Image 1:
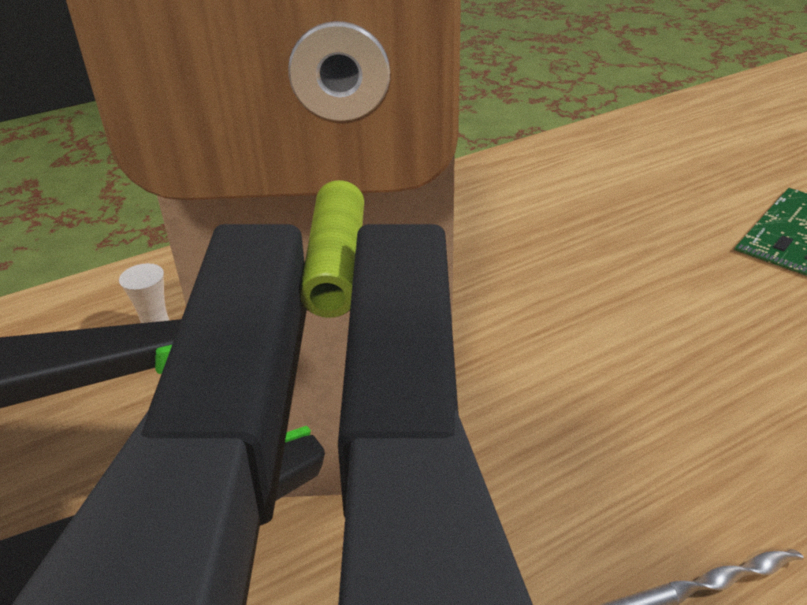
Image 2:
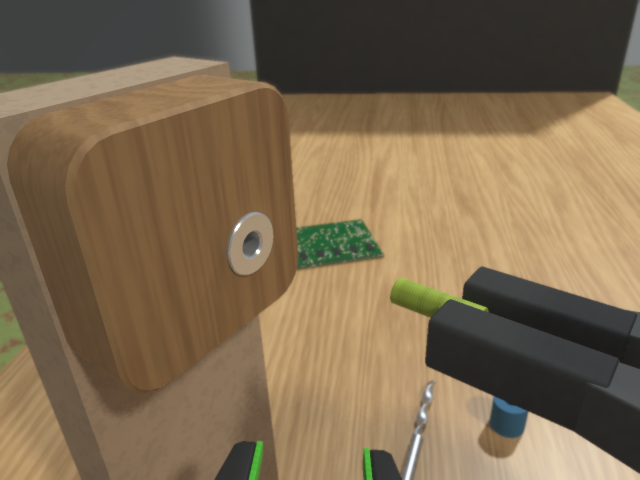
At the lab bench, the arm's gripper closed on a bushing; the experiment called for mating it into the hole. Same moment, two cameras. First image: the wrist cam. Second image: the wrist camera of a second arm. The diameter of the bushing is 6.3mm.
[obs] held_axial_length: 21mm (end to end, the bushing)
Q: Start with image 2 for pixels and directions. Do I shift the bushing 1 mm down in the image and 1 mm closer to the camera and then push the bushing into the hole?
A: Yes. It's already straight, so go ahead.
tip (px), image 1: (340, 201)
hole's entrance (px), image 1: (339, 75)
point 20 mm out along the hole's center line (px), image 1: (334, 124)
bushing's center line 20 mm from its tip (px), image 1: (328, 293)
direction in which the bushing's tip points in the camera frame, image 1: [0.00, -0.62, 0.79]
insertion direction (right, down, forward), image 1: [-0.03, -0.62, 0.78]
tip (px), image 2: (397, 290)
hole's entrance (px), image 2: (252, 244)
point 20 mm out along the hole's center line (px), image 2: (310, 265)
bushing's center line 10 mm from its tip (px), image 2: (436, 304)
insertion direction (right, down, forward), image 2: [-0.81, -0.26, 0.53]
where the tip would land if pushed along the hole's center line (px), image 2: (256, 241)
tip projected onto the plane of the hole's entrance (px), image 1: (348, 74)

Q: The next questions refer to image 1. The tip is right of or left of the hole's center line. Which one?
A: right

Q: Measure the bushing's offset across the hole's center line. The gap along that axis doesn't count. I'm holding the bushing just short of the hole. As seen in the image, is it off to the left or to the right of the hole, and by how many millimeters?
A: To the right, 2 mm
